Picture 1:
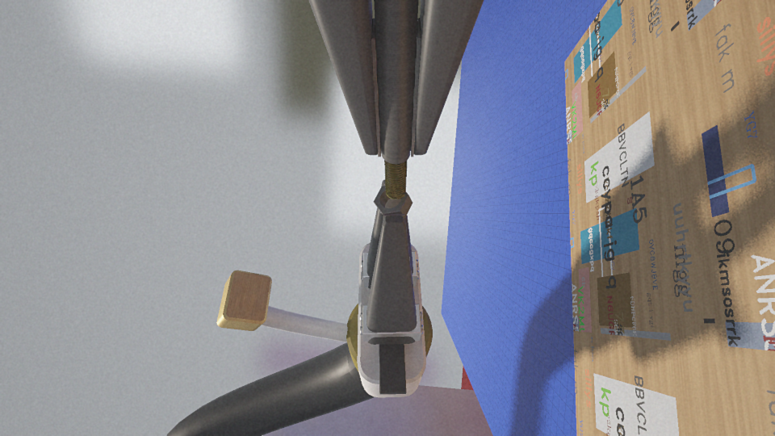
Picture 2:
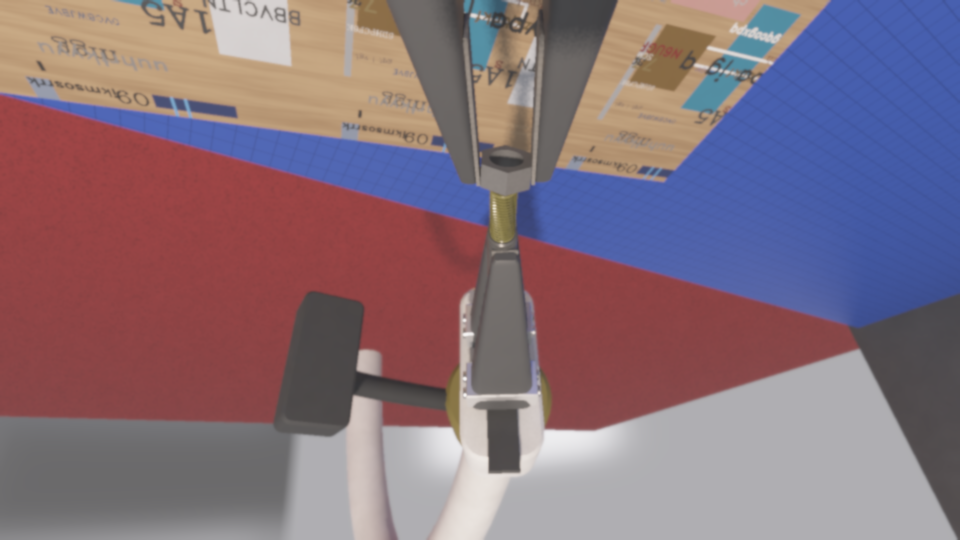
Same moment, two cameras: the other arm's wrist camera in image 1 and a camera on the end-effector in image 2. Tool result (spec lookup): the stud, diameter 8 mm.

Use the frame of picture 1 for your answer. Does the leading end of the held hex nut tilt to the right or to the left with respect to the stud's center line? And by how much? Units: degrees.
16.5 deg left
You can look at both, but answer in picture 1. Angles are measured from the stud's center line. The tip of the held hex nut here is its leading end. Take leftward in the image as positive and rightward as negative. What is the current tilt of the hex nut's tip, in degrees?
16.5°
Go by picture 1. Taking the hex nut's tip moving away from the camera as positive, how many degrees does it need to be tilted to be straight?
4.5°
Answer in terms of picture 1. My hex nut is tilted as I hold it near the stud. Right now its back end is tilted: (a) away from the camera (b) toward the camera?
a
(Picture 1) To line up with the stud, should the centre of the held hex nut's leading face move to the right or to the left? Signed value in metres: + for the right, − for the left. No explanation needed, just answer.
0.0020
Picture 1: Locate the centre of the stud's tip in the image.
(395,191)
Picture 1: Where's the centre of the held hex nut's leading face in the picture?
(390,198)
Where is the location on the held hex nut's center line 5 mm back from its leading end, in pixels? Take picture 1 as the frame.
(394,203)
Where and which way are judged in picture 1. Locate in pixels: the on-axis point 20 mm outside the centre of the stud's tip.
(395,218)
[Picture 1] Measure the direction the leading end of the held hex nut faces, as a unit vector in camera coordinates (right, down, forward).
[-0.30, -0.43, -0.85]
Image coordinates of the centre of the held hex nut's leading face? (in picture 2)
(504,181)
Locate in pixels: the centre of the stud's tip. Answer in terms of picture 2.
(503,186)
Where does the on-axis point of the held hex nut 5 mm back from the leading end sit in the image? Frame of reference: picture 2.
(505,164)
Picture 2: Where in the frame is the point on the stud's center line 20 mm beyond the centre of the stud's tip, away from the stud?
(505,130)
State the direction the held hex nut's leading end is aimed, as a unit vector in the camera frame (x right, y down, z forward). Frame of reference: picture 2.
[-0.05, 0.74, 0.67]
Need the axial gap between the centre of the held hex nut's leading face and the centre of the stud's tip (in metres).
0.0043
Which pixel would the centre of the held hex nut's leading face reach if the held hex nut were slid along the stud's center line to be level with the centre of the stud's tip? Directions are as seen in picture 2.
(503,192)
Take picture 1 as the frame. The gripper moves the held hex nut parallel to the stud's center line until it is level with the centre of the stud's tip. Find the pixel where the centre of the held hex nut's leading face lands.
(390,191)
